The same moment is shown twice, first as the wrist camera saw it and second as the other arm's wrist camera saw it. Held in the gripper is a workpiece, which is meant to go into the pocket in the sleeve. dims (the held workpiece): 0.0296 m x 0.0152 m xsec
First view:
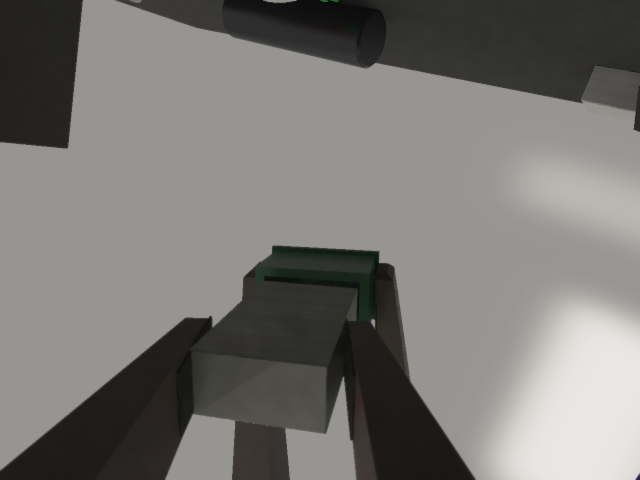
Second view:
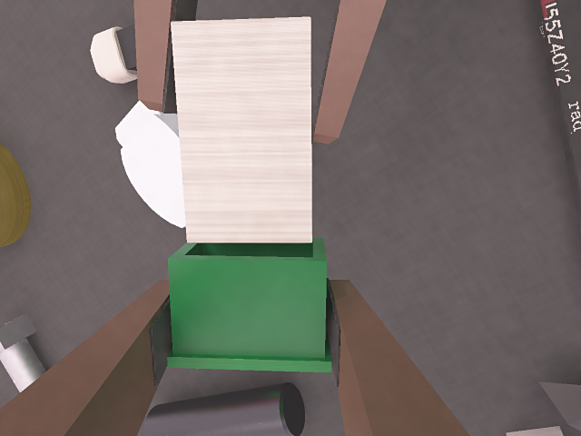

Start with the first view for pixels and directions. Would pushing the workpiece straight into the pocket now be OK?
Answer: Yes. It's lined up and straight, so push it straight in.
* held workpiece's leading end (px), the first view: (309, 307)
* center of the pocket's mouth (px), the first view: (310, 303)
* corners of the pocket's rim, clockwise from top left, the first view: (264, 275), (359, 282), (358, 332), (264, 323)
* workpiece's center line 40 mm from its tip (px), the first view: (269, 370)
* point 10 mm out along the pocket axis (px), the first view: (303, 314)
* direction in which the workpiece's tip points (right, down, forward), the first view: [0.21, -0.21, 0.96]
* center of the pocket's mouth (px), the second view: (253, 247)
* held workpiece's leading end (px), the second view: (253, 234)
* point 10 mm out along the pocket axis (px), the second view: (252, 208)
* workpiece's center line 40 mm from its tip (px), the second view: (247, 68)
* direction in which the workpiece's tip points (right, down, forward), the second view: [0.02, 0.98, 0.21]
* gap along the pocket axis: 0.33 cm
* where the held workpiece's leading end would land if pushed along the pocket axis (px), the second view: (253, 247)
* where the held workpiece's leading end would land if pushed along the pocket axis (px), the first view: (311, 304)
